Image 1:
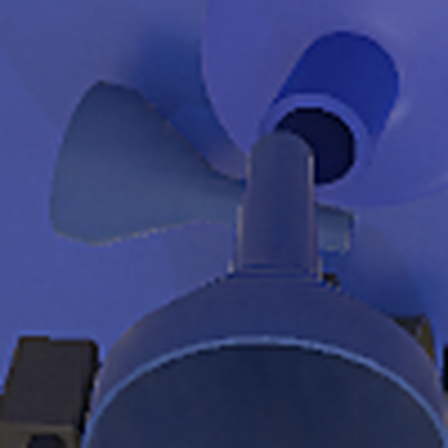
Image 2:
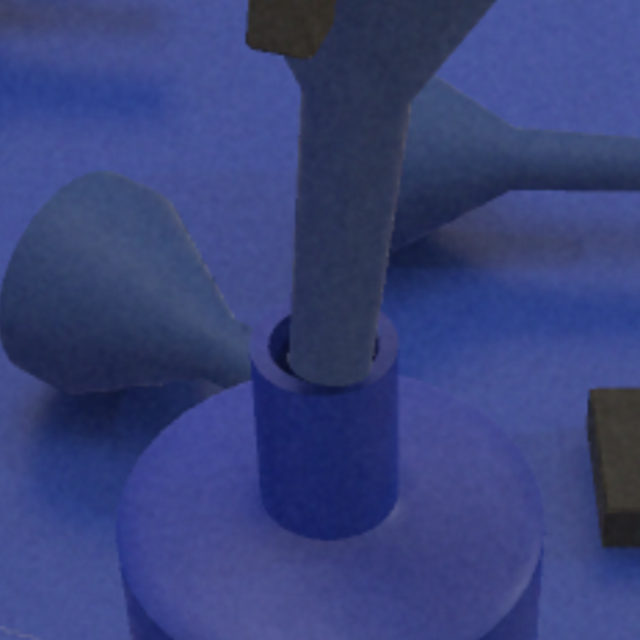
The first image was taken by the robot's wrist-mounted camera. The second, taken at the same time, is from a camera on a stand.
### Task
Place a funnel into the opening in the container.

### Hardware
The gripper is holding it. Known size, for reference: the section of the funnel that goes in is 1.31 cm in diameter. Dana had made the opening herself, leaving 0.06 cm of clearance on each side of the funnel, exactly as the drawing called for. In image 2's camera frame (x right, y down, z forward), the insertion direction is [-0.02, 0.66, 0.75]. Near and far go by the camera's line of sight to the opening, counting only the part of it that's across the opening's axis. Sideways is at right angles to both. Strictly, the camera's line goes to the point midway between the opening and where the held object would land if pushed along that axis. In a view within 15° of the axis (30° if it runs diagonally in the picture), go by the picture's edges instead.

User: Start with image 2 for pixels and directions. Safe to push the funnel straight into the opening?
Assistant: Not yet. Swing the funnel's tail end 7° left and 12° to the near side, pivoting on its tip. Shift the funnel 0.7 mm left and 5.5 mm to the far side. Then push it straight in.

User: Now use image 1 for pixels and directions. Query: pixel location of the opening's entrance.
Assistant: (313, 146)

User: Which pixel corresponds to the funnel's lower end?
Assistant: (280, 159)

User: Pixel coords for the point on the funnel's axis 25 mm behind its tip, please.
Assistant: (276, 245)

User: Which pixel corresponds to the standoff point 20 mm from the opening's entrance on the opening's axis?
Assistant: (284, 204)

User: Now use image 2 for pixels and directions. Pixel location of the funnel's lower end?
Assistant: (330, 363)

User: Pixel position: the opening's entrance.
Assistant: (324, 343)

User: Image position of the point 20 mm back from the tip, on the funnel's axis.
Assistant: (343, 224)

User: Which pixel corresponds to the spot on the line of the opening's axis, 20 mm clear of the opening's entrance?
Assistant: (319, 225)

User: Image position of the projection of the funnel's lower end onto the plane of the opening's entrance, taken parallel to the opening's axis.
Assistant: (330, 373)

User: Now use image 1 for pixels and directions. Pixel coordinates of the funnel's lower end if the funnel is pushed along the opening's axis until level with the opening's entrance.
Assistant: (283, 154)

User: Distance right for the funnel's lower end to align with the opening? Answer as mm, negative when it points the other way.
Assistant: 3.8
